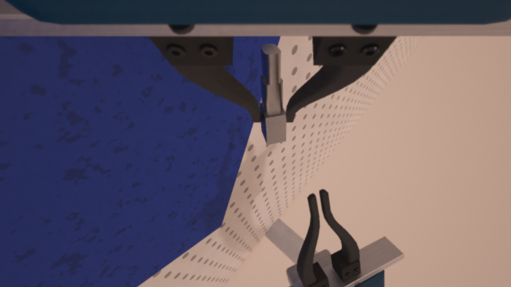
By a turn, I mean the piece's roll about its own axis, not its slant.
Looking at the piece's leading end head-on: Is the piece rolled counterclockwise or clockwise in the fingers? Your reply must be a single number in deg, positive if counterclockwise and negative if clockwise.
-15

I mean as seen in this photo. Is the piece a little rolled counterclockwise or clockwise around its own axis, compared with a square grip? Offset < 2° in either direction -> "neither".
counterclockwise
